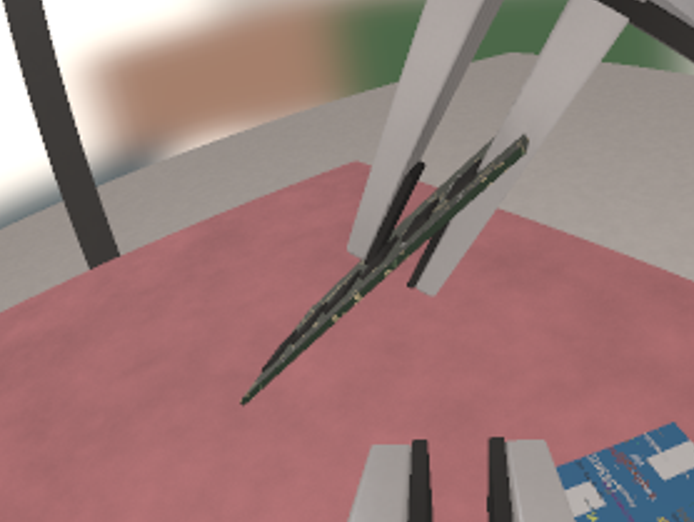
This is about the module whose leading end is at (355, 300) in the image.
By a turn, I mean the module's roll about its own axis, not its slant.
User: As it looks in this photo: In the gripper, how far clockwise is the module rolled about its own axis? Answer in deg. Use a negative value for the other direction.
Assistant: 18.8

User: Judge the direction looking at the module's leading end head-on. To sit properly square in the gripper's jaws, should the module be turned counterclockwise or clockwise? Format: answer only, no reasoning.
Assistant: counterclockwise
